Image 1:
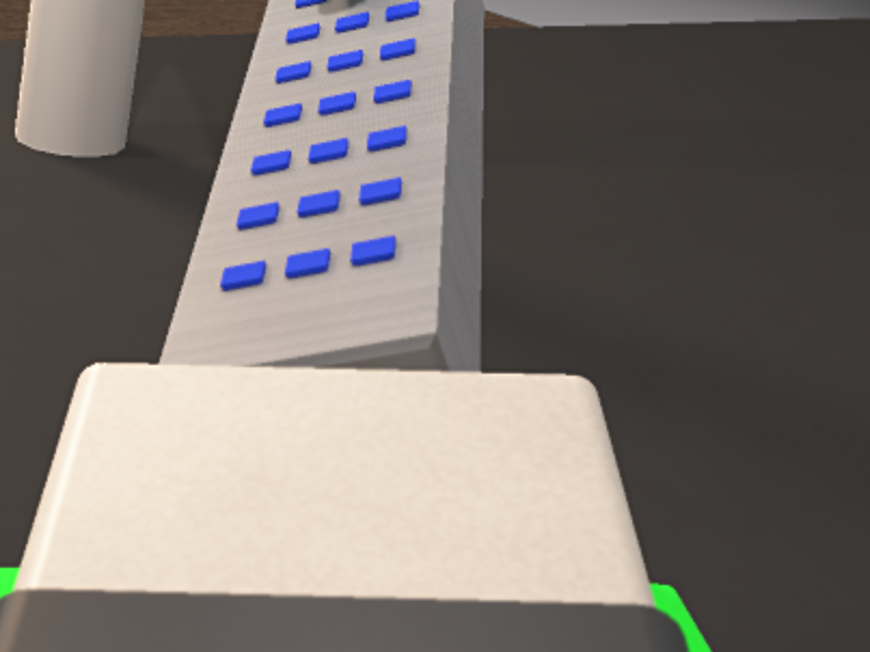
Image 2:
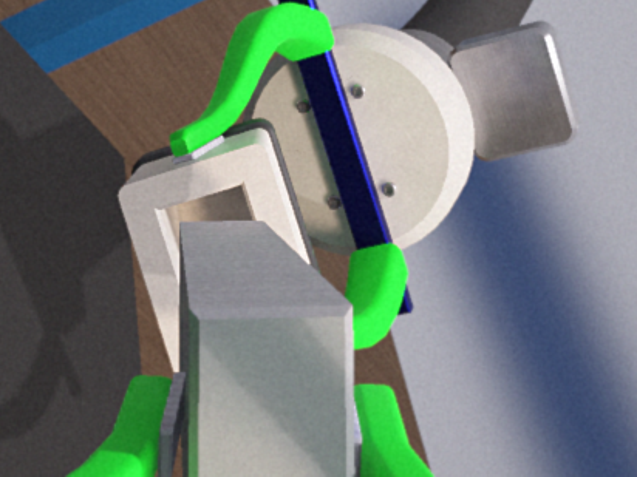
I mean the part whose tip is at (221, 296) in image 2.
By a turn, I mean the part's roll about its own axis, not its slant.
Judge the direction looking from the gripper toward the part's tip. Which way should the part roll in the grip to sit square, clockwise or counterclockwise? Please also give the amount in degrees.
Clockwise, 3°

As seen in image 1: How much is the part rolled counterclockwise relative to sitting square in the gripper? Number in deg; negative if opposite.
-3

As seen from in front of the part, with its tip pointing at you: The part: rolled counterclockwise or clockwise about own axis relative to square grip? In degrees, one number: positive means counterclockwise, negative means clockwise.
-3
